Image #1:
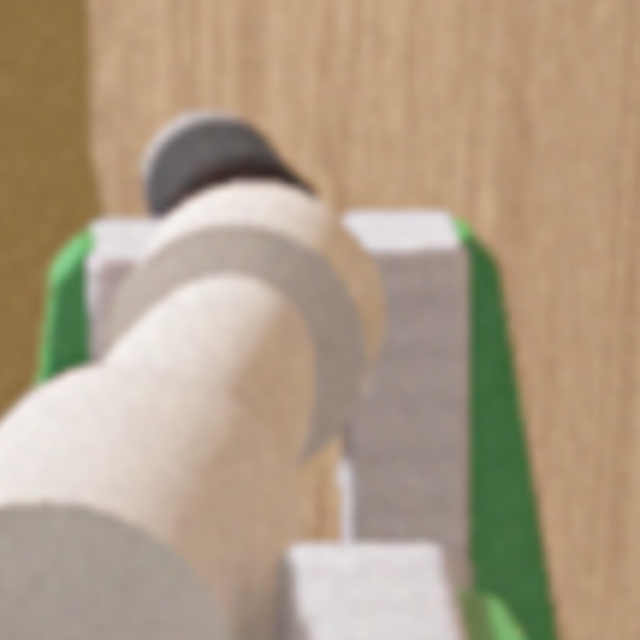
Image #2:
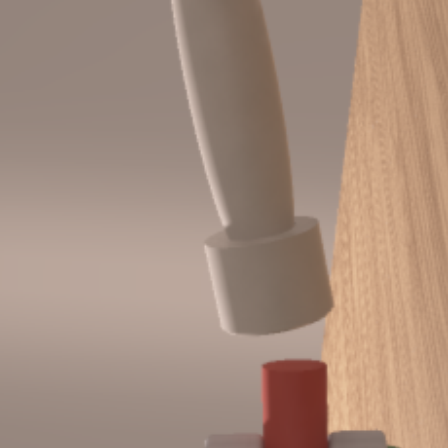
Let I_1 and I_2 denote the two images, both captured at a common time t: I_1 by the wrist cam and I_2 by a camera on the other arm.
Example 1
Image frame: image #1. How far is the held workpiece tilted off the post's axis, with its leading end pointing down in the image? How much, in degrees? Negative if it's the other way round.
-7.3
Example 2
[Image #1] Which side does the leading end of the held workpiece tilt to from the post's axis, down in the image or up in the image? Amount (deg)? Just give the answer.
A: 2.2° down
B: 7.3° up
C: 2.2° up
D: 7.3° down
B
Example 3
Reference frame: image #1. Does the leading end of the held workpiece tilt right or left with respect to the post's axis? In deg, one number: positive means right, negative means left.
9.1
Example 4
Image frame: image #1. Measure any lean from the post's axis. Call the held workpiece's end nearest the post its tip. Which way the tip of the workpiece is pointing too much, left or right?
It points too much to the right.
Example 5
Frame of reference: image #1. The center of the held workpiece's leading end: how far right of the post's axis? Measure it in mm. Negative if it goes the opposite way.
-1.5
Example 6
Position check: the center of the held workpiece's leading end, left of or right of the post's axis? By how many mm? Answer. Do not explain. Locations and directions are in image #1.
1.5 mm left
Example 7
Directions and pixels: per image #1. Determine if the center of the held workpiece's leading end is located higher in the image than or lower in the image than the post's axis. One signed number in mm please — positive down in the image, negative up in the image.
-0.9
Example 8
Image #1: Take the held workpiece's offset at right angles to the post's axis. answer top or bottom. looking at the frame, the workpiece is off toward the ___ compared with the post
top
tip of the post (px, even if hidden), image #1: [287, 318]
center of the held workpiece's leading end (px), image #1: [259, 308]
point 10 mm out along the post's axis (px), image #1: [298, 337]
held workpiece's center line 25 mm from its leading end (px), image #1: [187, 438]
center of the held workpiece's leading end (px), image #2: [278, 317]
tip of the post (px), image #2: [294, 365]
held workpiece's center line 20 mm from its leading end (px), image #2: [240, 125]
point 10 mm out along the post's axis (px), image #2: [292, 267]
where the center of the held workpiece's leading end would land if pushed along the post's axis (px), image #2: [279, 363]
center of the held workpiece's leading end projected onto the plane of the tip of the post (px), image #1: [255, 299]
